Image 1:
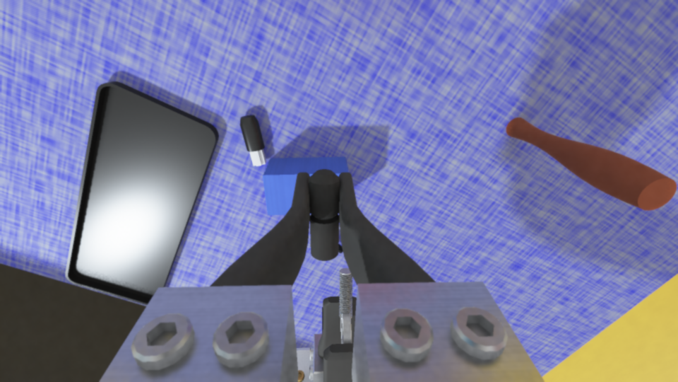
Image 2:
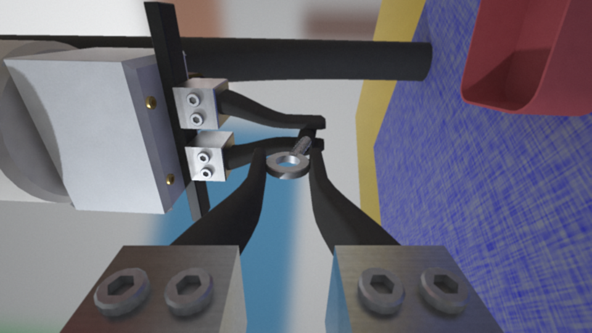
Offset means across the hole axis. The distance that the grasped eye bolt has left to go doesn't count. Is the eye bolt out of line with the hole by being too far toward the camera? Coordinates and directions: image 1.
No
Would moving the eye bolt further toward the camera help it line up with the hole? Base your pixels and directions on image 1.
Yes
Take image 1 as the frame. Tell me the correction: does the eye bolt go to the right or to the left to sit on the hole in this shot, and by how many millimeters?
To the left, 6 millimeters
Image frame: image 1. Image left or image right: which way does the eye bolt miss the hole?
Image right
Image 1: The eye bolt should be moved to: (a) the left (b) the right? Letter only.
a
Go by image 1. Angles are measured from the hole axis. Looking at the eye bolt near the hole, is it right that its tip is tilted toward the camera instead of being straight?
No
